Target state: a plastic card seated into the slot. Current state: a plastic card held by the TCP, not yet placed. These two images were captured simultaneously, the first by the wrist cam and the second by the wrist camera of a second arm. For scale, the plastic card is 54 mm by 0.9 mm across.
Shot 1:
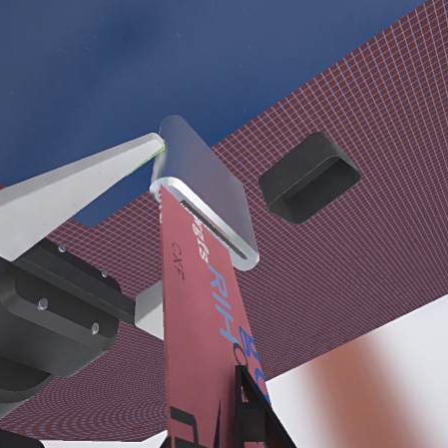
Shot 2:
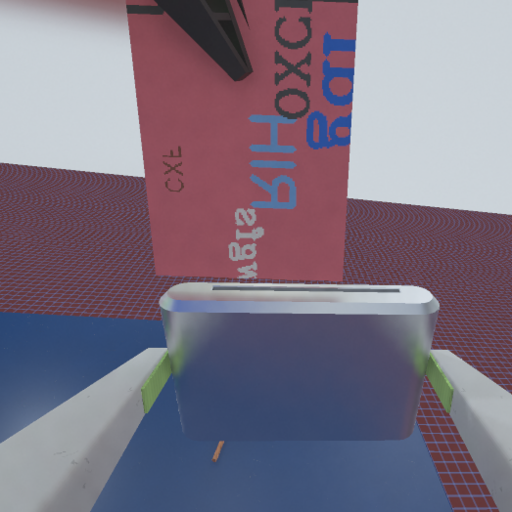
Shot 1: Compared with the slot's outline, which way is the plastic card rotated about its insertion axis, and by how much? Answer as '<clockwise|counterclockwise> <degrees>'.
clockwise 2

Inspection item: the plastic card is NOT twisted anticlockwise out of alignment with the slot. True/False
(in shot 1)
True

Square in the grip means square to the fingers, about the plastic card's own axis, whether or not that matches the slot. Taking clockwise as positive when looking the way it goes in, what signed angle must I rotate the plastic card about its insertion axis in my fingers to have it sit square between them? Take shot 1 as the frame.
31°

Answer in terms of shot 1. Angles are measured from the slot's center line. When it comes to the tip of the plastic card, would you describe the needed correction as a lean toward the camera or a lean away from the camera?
Toward

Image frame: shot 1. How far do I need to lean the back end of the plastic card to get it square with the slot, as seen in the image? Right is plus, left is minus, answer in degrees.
-7°

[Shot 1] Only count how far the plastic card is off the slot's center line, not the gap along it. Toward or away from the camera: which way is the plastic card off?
Toward the camera

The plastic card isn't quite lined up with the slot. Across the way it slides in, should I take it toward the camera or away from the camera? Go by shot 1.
away

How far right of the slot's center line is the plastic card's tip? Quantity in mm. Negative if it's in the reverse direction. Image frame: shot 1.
-8.8
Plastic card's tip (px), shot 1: [196, 220]
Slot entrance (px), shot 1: [216, 233]
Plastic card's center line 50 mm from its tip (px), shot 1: [222, 358]
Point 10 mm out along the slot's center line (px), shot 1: [218, 253]
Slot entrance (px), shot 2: [307, 289]
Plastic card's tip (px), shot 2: [249, 278]
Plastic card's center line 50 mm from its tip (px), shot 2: [244, 87]
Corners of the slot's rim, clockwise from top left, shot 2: [213, 285], [398, 288], [400, 292], [212, 289]
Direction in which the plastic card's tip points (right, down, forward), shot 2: [-0.03, 0.95, 0.32]
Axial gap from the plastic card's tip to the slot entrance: 3.2 mm
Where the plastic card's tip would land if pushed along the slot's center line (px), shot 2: [250, 287]
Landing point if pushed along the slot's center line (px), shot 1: [196, 214]
